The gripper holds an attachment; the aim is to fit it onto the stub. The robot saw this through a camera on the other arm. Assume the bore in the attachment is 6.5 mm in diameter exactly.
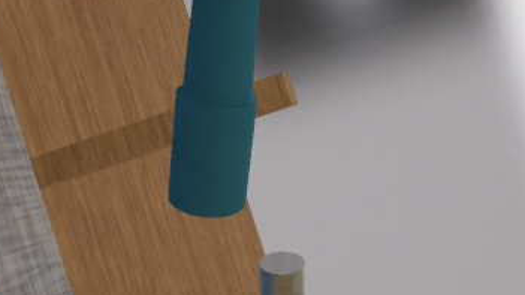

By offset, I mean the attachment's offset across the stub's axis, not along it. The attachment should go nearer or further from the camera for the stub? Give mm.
Nearer, 3.7 mm.
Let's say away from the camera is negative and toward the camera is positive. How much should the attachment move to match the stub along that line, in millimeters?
+3.7 mm
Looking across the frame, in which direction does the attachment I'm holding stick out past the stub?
To the left.
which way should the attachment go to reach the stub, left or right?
right
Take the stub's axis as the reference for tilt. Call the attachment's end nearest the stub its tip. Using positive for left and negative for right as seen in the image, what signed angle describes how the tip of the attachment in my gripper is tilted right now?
8°
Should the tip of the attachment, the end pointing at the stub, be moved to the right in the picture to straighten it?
Yes
